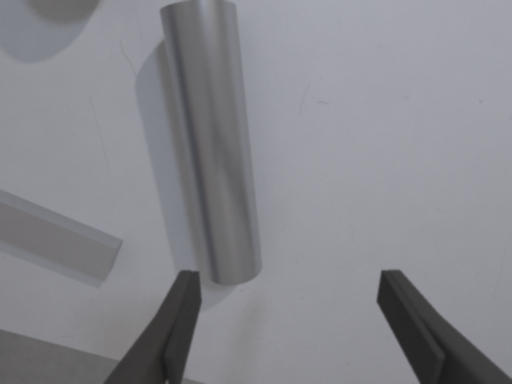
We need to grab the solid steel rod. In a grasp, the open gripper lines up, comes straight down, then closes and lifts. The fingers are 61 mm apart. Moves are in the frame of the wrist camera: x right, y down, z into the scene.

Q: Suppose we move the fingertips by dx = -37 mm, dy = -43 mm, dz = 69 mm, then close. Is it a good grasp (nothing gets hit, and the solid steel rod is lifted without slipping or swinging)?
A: No.

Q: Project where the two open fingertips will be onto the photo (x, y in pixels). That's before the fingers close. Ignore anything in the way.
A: (158, 174) and (264, 173)

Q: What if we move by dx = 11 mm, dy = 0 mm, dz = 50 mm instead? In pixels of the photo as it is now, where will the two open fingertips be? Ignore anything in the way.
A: (241, 255) and (360, 254)

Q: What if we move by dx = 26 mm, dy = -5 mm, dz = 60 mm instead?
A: (268, 242) and (380, 242)

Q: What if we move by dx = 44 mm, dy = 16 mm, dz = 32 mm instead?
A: (311, 299) and (448, 298)

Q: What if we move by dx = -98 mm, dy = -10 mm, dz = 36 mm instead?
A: (4, 239) and (134, 238)
